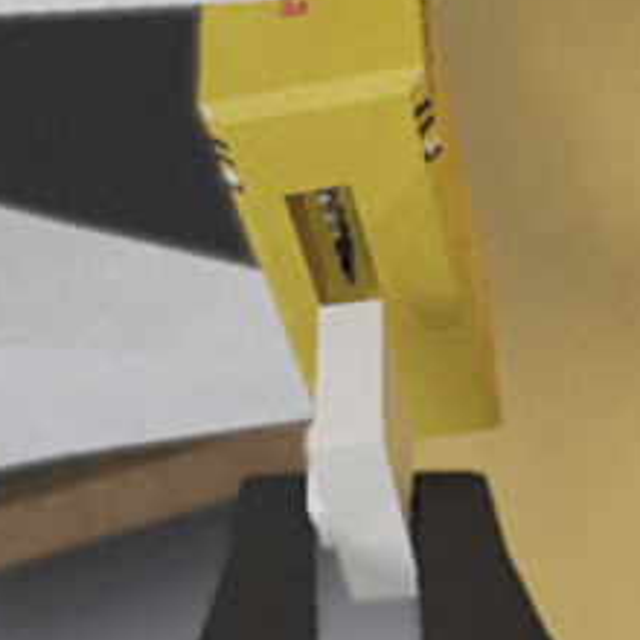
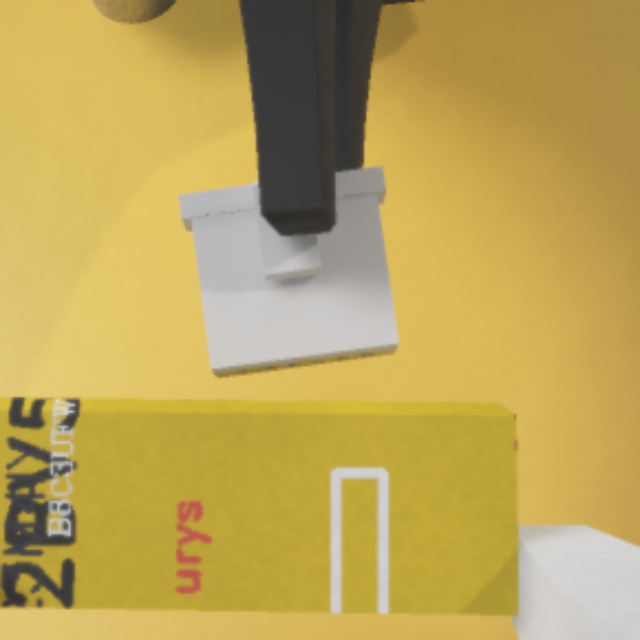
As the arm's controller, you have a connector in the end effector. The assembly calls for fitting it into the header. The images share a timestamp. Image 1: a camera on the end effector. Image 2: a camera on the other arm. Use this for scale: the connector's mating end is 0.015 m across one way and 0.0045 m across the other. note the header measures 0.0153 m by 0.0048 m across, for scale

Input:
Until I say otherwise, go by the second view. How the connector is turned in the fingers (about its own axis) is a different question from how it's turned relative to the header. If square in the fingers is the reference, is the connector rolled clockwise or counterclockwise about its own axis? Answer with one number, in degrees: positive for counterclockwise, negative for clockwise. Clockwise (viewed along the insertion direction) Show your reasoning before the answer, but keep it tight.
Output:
Across its leading end, its midline runs from (213, 376) to (398, 350)
Square in the fingers, that would run from (216, 377) to (397, 348)
So it's rolled about 11° counterclockwise
=> +11

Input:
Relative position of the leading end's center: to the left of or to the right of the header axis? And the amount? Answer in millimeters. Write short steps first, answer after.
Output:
Leading end at (305, 363), header at (190, 406)
Gap along the axis ≈ 3.6 mm
Pushed straight in, it lands at (305, 408)
Its miss has a component of 114.6 px right
Scale that way ≈ 12.49 px/mm
Offset = 114.6 / 12.49 = 9.2 mm
=> right, 9.2 mm

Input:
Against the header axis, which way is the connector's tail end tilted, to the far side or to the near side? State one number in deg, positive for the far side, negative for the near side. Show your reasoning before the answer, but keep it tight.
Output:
Leading end at (305, 363)
10 mm back along its center line: (288, 242)
If it were straight, that would be at (306, 241)
The difference has a component of 0.4 px to the near side
At about 2.75 px/mm, that's 0.4 / 2.75 = 0.1 mm
Its tail end leans asin(0.1 / 10) = 1° that way, so its leading end points to the far side
=> -1

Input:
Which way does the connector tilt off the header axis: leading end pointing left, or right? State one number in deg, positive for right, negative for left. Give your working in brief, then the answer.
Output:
Leading end at (305, 363)
10 mm back along its center line: (288, 242)
If it were straight, that would be at (306, 241)
The difference has a component of 18.0 px left
At about 12.3 px/mm, that's 18.0 / 12.3 = 1.5 mm
Its tail end leans asin(1.5 / 10) = 9° that way, so its leading end points right
=> +9

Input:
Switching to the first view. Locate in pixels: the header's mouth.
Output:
(338, 259)

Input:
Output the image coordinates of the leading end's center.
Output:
(368, 373)

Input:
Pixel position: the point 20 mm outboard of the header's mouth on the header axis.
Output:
(348, 495)

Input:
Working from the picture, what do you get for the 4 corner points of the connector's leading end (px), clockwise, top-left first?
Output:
(319, 304), (381, 297), (414, 437), (356, 443)

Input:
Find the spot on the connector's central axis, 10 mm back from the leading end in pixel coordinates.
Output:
(367, 474)

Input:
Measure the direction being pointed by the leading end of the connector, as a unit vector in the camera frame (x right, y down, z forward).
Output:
[0.07, -0.70, 0.71]

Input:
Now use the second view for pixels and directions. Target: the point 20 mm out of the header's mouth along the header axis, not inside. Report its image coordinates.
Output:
(195, 164)

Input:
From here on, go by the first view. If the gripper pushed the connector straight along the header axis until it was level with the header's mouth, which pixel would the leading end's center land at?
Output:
(366, 335)

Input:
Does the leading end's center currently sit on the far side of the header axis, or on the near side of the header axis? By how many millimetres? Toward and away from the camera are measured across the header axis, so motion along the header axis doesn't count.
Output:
far side, 9.0 mm

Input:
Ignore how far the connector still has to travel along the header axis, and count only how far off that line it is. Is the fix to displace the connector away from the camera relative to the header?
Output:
No

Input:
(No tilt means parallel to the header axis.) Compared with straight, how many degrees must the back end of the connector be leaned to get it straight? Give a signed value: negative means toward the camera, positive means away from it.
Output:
+8°

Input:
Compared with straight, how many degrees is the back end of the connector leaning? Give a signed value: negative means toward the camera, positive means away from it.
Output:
-8°
